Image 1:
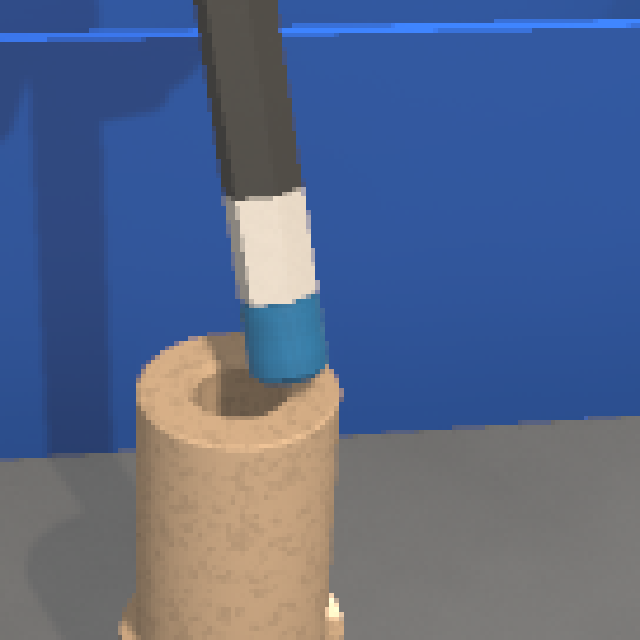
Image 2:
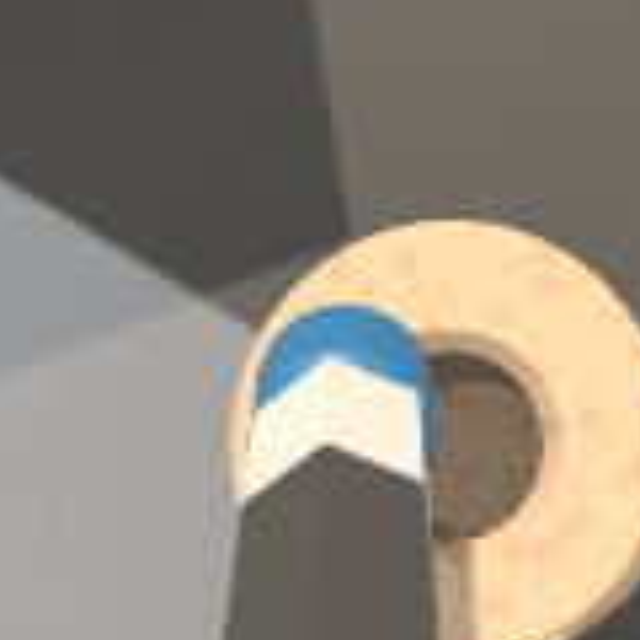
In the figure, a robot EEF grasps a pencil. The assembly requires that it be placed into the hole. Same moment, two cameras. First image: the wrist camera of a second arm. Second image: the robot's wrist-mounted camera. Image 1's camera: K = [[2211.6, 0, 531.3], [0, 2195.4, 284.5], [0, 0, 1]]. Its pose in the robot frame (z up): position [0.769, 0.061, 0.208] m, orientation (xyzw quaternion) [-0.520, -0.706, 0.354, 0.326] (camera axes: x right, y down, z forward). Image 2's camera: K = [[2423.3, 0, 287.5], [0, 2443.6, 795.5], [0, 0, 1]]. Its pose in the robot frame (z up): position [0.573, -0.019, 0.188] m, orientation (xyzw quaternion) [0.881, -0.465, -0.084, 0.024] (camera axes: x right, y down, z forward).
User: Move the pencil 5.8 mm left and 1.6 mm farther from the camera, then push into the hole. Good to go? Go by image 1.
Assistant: No. Swing the pencil's rear end 10 degrees right and 19 degrees closer to the camera, pivoting on its leading end. Then make that move, and slide it straight in.
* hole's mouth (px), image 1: (239, 387)
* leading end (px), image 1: (290, 375)
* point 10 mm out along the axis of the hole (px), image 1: (240, 316)
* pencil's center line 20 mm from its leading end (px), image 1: (265, 208)
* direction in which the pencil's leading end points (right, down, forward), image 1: [0.11, 0.96, 0.26]
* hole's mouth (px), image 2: (447, 446)
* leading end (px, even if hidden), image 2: (344, 385)
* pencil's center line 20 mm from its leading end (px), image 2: (339, 525)
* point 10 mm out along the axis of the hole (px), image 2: (434, 442)
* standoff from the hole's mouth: 3.0 mm
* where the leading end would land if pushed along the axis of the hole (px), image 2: (350, 388)
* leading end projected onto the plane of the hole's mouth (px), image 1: (289, 396)
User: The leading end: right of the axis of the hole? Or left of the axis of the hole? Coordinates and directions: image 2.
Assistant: left
